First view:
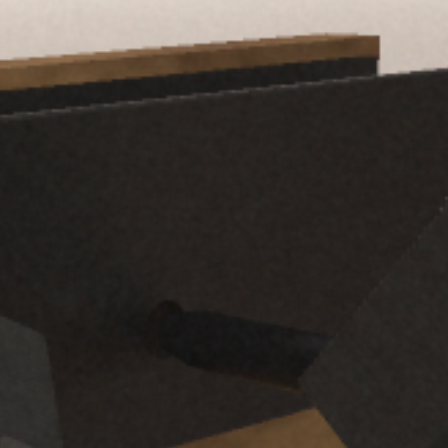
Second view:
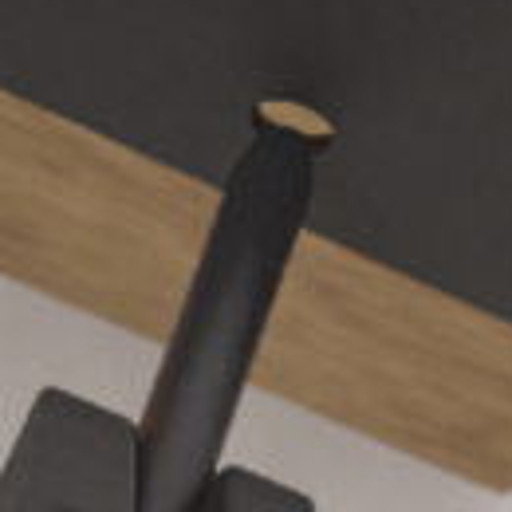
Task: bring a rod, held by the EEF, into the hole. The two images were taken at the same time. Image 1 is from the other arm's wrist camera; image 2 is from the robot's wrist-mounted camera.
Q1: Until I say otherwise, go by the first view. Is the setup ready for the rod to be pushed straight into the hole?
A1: Yes. It's lined up and straight, so slide it straight in.
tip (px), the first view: (172, 332)
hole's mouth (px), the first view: (165, 330)
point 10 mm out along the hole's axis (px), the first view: (228, 344)
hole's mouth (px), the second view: (291, 128)
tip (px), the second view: (286, 140)
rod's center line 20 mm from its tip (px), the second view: (210, 354)
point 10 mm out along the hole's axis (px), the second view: (254, 232)
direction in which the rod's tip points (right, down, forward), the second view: [0.32, -0.89, 0.32]
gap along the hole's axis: 1 mm
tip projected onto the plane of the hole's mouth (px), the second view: (291, 129)
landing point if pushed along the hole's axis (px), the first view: (165, 331)
